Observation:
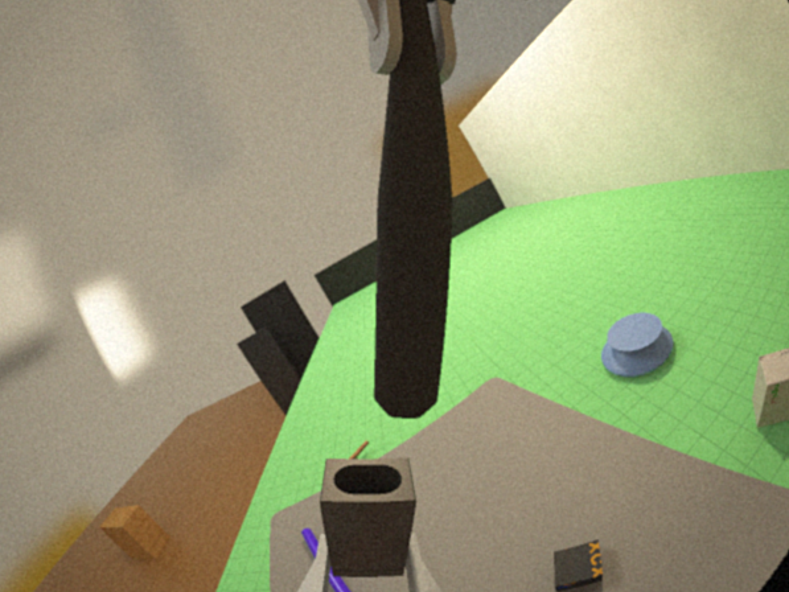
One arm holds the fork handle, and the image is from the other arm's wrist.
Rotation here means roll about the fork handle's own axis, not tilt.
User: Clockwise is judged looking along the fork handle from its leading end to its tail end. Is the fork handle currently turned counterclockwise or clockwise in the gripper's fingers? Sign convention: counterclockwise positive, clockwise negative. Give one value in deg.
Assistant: 24

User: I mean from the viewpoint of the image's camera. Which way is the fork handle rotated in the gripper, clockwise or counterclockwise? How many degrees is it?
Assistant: Clockwise, 24 deg

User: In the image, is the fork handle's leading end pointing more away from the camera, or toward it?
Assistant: Away

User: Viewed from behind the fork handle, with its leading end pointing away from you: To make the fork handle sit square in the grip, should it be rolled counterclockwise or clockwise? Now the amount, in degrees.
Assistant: Counterclockwise, 24 deg
